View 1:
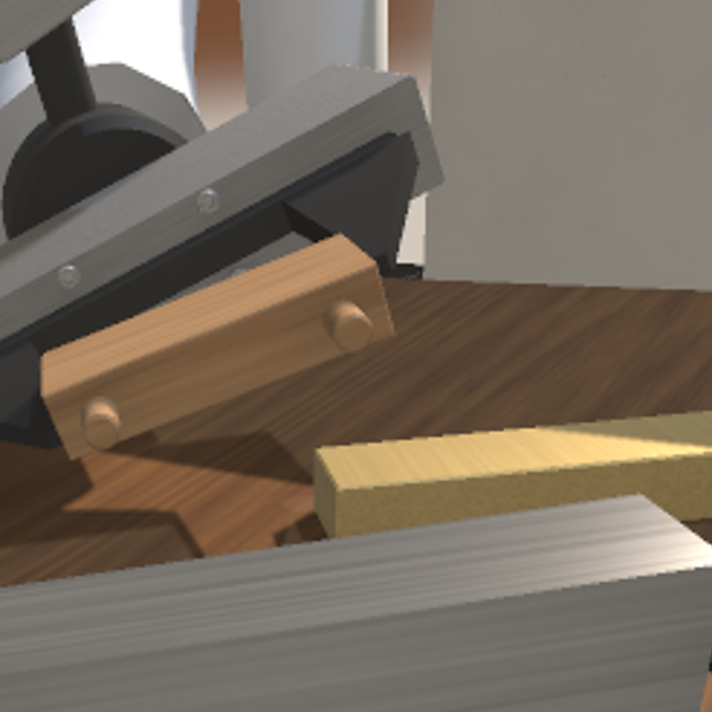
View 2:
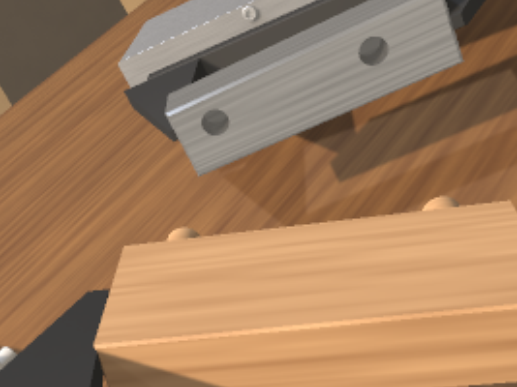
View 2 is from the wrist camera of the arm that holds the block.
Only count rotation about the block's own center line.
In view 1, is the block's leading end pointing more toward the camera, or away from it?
Toward
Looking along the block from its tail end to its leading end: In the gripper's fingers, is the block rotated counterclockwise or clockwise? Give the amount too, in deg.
5 deg counterclockwise
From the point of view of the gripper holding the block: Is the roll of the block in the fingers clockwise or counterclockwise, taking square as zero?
Counterclockwise
